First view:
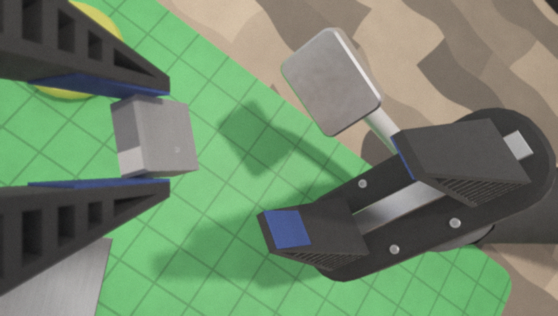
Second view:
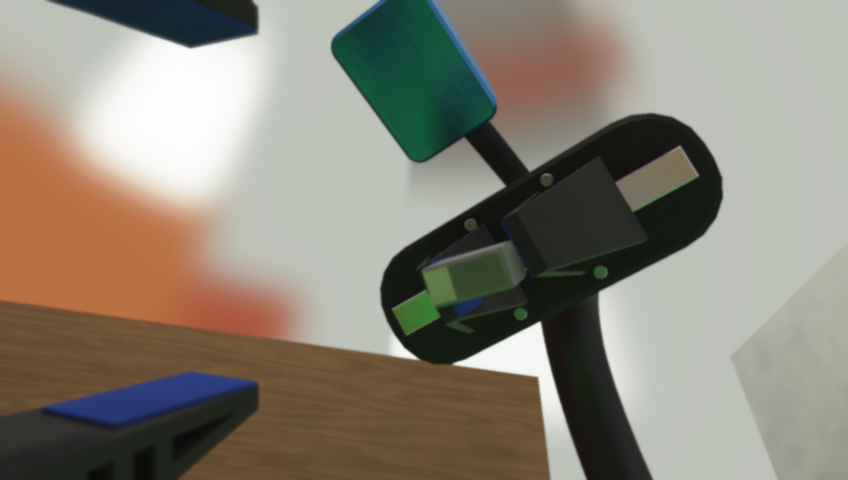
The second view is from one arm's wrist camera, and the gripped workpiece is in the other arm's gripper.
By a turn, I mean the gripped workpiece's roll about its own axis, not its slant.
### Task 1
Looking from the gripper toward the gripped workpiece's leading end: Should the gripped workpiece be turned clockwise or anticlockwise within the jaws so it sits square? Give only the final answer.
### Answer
Clockwise

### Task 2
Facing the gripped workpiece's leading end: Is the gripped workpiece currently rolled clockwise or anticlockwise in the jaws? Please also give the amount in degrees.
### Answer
Clockwise, 13 degrees

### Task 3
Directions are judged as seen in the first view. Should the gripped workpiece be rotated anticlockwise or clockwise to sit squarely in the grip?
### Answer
Clockwise

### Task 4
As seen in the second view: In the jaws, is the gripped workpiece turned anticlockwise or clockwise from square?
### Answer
Clockwise
